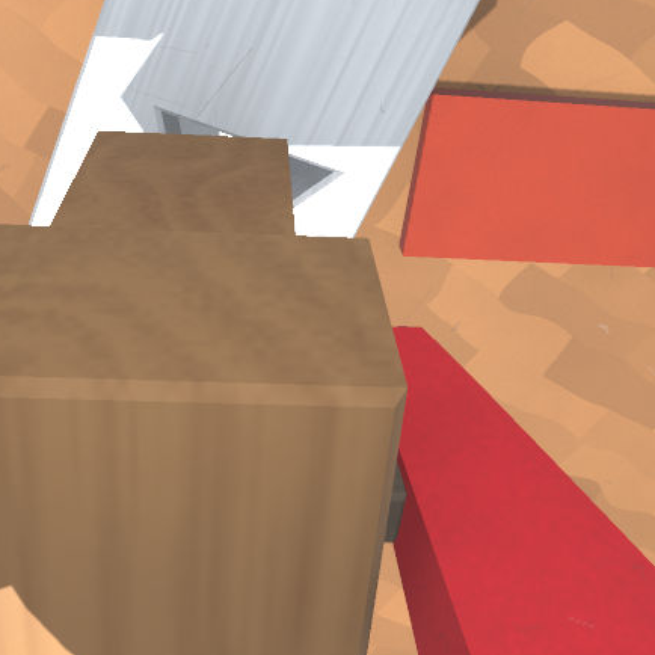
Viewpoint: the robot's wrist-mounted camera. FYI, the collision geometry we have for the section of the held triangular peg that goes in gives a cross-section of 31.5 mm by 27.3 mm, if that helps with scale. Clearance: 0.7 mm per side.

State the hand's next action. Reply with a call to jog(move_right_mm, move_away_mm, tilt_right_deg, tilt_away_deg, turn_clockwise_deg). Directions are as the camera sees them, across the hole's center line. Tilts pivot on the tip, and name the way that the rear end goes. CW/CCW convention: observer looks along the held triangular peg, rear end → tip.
jog(6.8, 5.8, 2, 2, 19)

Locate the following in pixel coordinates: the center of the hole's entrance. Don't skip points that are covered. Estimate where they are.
[230, 189]

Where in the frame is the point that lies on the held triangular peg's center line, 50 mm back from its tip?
[155, 386]

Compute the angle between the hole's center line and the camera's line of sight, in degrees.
29°

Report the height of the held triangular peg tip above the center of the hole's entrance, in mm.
9 mm

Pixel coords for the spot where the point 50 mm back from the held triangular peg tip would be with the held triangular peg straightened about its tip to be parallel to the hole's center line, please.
[175, 398]

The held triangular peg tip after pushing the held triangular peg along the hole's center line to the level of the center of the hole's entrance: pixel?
[194, 160]
